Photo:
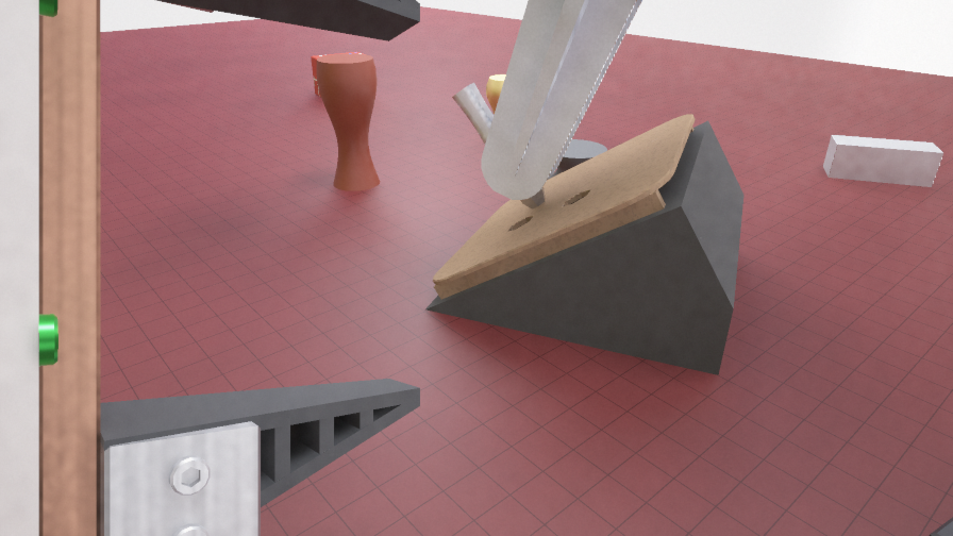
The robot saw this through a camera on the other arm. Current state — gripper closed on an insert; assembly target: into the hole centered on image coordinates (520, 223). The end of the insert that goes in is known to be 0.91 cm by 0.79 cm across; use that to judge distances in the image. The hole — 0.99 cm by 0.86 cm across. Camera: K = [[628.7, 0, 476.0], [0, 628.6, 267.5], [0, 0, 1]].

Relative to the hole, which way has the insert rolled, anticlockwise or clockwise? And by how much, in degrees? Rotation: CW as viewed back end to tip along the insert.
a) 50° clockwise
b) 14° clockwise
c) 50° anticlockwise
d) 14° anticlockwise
d
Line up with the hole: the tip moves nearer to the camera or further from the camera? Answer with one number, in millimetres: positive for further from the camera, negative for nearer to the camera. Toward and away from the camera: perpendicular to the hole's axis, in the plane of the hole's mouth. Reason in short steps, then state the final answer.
Tip at x=538, y=204, hole at x=520, y=223
Gap along the axis ≈ 0.9 mm
Pushed straight in, it lands at x=540, y=206
Its miss has a component of 4.9 px further from the camera
Scale that way ≈ 0.56 px/mm
Offset = 4.9 / 0.56 = 8.8 mm
Final answer: -8.8
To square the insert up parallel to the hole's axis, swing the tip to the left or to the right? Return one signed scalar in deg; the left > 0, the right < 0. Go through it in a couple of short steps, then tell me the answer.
Tip at x=538, y=204
30 mm back along its center line: x=488, y=128
If it were straight, that would be at x=493, y=124
The difference has a component of 6.4 px to the left
At about 3.12 px/mm, that's 6.4 / 3.12 = 2.1 mm
Its back end leans asin(2.1 / 30) = 4° that way, so its tip points to the right
Final answer: 4
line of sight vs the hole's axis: 79°
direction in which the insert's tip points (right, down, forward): [0.56, 0.80, 0.20]
